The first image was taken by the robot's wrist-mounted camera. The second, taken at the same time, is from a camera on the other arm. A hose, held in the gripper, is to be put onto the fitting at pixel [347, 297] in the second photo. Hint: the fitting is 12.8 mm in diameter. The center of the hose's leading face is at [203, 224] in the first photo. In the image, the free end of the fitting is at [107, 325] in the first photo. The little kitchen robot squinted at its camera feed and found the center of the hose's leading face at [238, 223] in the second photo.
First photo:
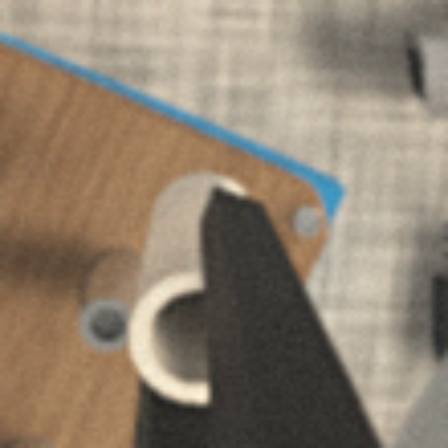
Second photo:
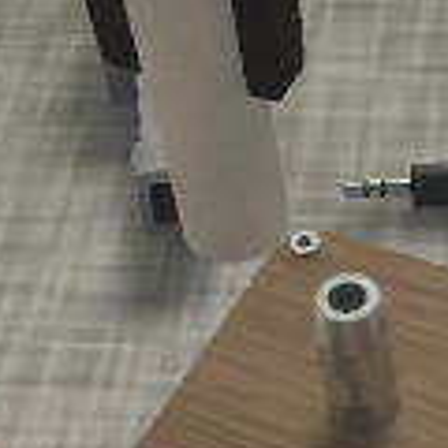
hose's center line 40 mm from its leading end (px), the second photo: [195, 30]
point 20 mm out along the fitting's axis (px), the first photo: [96, 367]
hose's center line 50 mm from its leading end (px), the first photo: [199, 325]
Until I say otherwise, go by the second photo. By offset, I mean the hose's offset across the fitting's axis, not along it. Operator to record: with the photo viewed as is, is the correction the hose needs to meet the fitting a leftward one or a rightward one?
Rightward
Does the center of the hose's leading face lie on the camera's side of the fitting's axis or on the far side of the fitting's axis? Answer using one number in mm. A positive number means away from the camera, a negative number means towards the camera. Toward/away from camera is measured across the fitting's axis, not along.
20
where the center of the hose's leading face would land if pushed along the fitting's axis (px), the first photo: [203, 223]
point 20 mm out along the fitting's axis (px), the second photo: [333, 207]
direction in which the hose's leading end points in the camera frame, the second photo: [0.09, 0.59, 0.80]
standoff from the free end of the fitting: 0 mm
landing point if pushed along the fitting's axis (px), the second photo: [238, 224]
